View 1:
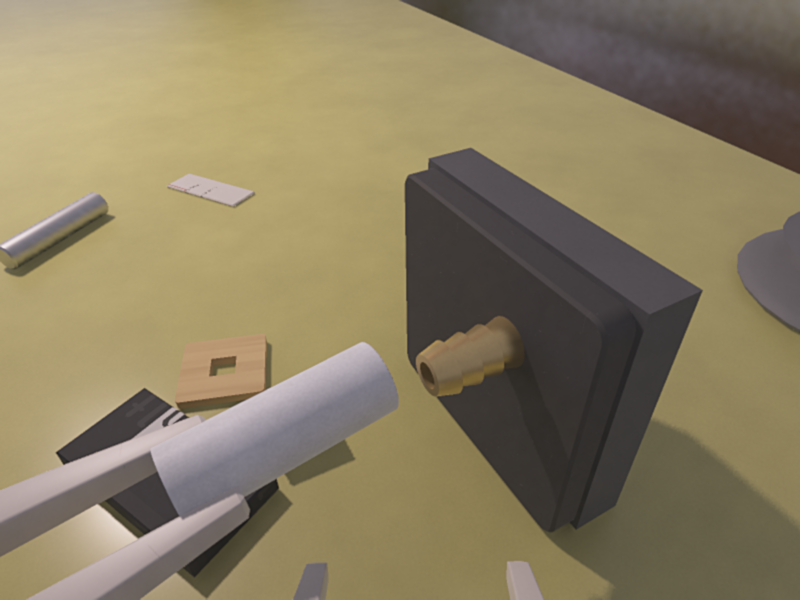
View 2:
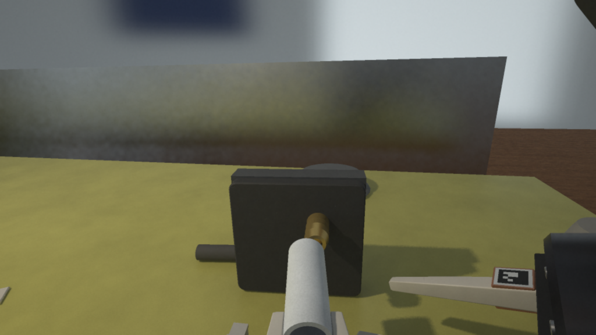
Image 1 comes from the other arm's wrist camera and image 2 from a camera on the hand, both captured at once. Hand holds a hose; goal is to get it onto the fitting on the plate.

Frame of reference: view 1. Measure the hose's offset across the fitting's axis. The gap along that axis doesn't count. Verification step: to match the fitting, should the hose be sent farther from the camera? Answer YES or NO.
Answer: NO

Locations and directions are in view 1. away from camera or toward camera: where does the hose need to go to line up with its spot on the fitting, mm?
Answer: toward camera, 2 mm

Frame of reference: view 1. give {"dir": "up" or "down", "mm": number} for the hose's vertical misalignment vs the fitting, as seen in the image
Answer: {"dir": "up", "mm": 5}

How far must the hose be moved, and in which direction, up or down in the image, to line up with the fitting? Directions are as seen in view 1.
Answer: 5 mm down

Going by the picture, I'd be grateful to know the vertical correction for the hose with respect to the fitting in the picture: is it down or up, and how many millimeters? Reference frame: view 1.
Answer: Down, 5 mm

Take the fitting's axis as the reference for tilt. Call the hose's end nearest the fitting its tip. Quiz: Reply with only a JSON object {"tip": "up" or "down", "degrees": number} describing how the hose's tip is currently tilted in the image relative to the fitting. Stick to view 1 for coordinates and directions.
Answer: {"tip": "up", "degrees": 6}

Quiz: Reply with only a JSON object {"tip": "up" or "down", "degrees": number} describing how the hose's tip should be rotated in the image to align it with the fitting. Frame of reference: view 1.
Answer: {"tip": "down", "degrees": 6}

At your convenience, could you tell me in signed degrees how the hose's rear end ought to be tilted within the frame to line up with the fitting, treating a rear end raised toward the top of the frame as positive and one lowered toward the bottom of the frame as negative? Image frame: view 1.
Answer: +6°
